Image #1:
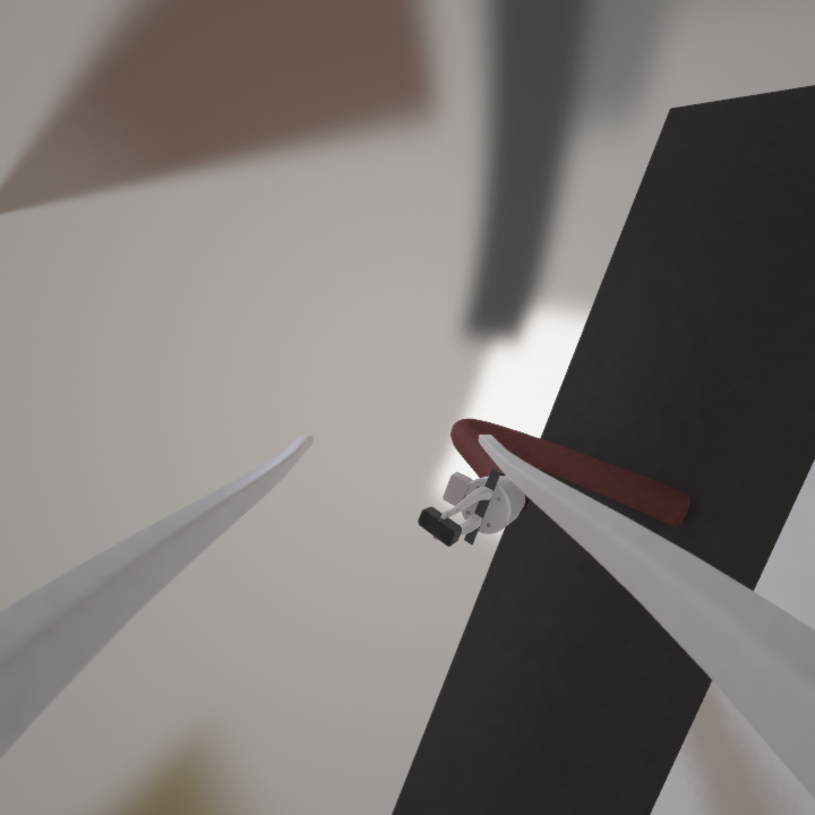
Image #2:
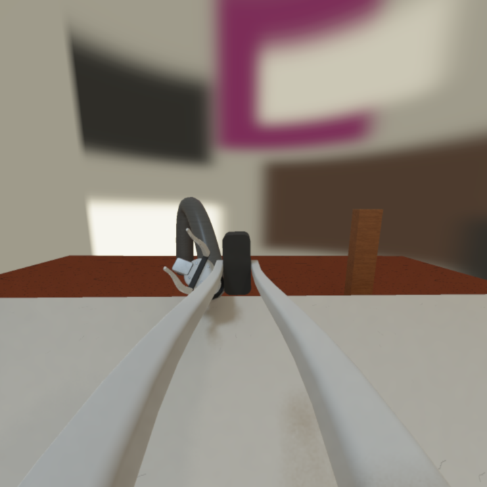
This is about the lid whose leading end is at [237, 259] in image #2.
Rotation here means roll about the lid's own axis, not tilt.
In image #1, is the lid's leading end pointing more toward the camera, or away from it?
Toward
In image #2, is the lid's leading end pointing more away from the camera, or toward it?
Away
